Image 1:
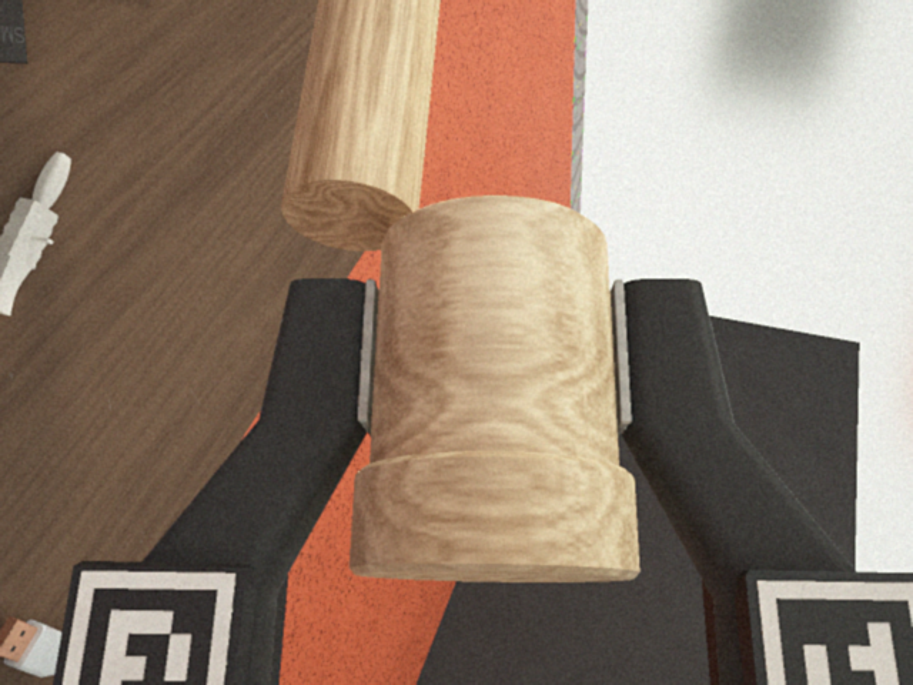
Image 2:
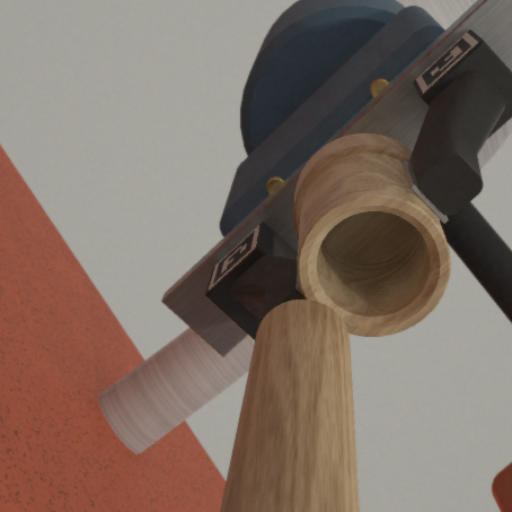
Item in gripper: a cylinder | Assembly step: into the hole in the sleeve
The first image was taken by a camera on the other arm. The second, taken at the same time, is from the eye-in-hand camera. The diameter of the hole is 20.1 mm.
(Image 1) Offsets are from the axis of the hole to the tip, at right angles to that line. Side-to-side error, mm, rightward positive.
-17.7 mm

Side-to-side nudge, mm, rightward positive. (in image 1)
17.7 mm

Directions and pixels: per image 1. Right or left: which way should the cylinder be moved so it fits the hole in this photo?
right

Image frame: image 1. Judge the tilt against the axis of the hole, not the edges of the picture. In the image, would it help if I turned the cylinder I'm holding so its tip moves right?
Yes

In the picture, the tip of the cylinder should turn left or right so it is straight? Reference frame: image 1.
right

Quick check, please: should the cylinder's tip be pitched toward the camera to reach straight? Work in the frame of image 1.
No

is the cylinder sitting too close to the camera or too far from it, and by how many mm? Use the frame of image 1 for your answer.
too far from the camera, 1.4 mm

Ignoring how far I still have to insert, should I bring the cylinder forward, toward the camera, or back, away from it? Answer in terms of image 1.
I should bring it forward.

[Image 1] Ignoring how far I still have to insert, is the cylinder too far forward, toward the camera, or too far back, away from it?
It's too far back.
